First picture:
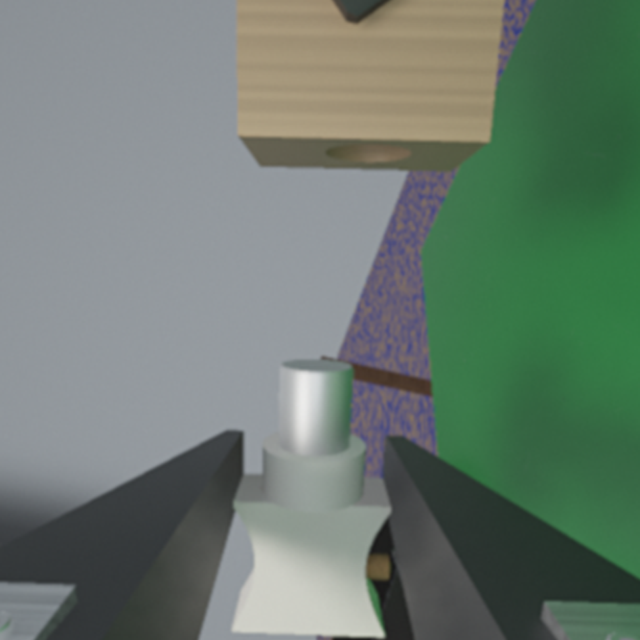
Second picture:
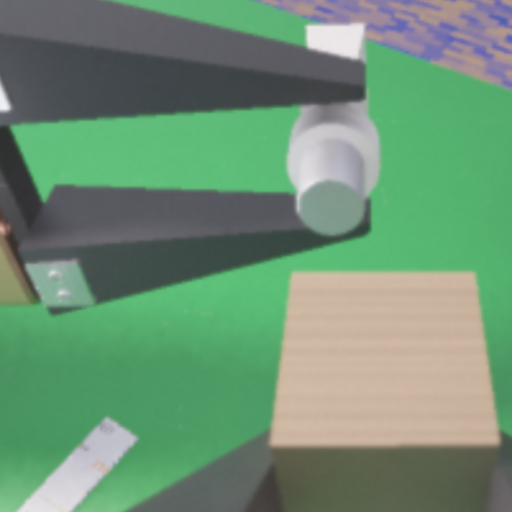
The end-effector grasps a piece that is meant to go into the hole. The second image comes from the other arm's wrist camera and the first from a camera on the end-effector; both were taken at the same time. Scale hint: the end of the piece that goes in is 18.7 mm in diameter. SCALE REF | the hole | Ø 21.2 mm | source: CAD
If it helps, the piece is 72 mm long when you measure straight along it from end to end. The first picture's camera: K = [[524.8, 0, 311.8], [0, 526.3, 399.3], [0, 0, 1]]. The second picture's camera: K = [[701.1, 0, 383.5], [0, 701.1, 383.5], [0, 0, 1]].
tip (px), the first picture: (316, 365)
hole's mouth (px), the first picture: (367, 153)
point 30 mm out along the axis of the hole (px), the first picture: (361, 278)
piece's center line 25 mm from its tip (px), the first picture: (313, 458)
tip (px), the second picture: (330, 208)
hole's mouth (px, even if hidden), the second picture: (368, 371)
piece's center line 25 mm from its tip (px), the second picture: (334, 160)
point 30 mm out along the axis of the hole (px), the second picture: (369, 289)
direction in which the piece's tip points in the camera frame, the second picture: [0.01, 0.74, -0.67]
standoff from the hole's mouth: 52 mm
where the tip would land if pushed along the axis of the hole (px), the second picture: (320, 339)
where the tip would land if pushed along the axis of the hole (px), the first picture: (323, 142)

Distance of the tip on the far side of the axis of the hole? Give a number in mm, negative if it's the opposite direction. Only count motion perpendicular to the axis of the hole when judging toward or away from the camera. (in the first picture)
-11

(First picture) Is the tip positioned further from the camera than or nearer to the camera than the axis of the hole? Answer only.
nearer

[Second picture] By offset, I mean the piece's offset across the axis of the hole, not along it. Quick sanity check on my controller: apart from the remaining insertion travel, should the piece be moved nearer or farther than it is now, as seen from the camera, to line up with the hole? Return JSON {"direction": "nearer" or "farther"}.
{"direction": "farther"}
